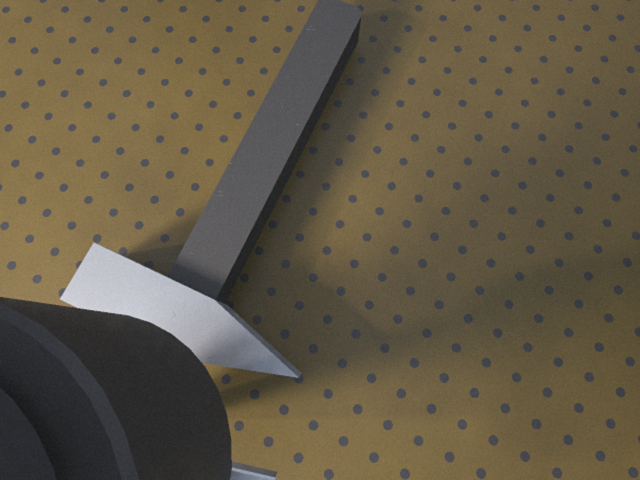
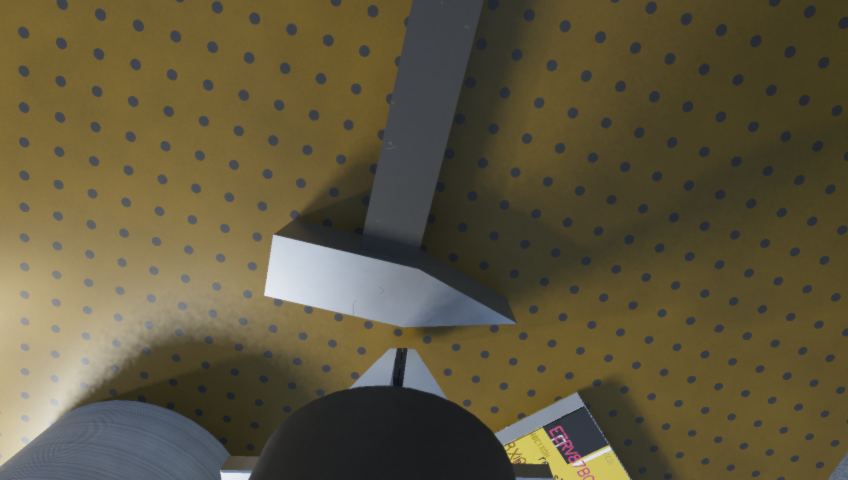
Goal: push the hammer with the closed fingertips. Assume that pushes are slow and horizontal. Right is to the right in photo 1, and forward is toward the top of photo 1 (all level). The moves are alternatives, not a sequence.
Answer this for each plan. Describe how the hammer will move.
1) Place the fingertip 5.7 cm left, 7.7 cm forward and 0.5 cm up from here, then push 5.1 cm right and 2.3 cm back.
It slides along with almost no turn.
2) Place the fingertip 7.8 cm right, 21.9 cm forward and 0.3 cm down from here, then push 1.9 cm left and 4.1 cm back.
It slides along with almost no turn.
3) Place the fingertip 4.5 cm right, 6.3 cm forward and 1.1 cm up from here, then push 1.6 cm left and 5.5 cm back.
It slides, and turns clockwise by about 25° (seen from above).
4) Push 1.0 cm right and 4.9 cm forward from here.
It slides, and turns counterclockwise by about 20° (seen from above).
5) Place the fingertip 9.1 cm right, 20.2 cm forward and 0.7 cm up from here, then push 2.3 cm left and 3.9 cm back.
It slides along with almost no turn.
